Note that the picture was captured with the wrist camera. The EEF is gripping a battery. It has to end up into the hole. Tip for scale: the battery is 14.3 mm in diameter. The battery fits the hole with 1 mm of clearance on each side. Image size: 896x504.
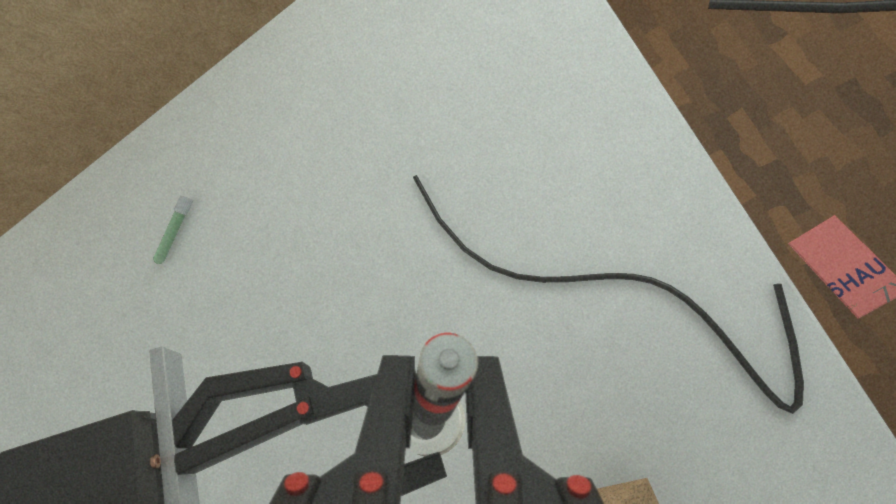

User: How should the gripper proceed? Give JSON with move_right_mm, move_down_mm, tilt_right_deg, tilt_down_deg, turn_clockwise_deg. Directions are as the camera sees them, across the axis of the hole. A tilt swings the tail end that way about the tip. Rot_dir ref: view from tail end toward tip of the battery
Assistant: {"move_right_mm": -5.7, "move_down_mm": 3.1, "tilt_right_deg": -9, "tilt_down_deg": 7, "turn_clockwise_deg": 0}
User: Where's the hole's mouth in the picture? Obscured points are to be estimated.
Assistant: [424, 416]
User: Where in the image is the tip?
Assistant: [433, 403]
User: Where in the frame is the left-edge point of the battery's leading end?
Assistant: [411, 402]
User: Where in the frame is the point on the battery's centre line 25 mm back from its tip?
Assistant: [439, 384]
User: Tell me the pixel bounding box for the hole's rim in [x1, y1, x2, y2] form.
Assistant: [403, 394, 445, 439]
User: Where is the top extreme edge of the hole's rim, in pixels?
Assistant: [424, 394]
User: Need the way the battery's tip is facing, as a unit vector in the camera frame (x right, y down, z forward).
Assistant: [-0.09, 0.48, 0.87]
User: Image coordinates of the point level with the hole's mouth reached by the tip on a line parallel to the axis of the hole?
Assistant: [439, 408]
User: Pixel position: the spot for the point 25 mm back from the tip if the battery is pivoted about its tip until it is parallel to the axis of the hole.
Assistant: [425, 396]
